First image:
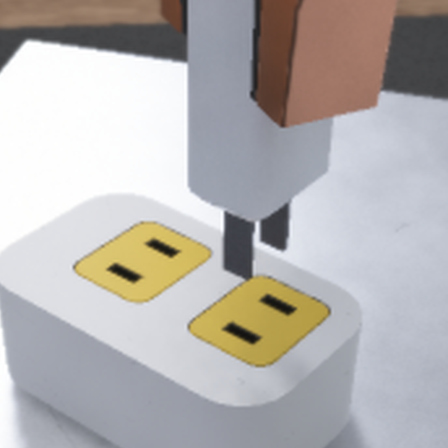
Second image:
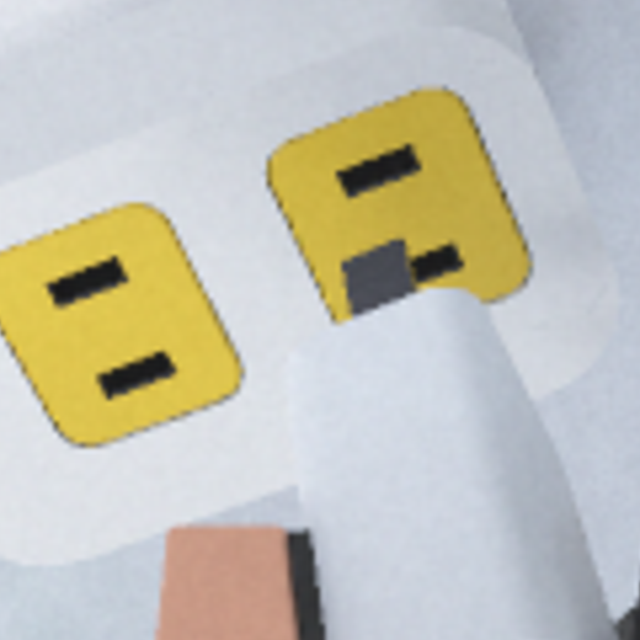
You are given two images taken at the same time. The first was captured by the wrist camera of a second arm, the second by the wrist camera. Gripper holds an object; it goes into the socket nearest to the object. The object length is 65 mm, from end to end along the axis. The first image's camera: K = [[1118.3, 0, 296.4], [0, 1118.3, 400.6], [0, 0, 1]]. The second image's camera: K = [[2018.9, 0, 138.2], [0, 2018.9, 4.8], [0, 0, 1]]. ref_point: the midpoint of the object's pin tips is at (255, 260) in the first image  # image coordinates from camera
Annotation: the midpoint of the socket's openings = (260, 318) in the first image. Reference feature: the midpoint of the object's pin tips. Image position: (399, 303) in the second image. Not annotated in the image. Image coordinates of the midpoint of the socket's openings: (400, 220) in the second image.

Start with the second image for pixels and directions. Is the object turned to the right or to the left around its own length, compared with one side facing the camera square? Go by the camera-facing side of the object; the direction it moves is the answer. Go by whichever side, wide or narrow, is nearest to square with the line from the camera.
left
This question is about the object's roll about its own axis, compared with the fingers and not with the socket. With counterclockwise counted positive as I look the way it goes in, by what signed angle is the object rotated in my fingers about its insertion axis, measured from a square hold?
27°
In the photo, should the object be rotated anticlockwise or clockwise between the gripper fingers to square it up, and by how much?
It should be rotated 27° clockwise between the fingers.
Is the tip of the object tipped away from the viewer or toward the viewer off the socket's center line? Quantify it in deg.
0°
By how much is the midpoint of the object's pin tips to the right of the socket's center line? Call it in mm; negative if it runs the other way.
-2.1
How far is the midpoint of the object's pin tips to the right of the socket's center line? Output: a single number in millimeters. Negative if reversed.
-2.1
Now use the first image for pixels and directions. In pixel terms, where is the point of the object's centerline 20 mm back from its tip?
(259, 174)
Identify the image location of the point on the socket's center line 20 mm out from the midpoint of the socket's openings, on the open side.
(264, 239)
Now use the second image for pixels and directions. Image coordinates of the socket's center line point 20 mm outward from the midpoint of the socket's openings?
(428, 332)
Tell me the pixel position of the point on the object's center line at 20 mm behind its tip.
(428, 430)
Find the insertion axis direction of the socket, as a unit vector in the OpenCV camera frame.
[-0.01, -0.42, 0.91]
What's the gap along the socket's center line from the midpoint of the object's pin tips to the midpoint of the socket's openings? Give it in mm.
14.0 mm
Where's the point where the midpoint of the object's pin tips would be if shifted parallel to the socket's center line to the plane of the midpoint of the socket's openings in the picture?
(381, 227)
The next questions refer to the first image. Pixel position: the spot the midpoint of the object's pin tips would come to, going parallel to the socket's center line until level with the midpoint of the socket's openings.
(252, 314)
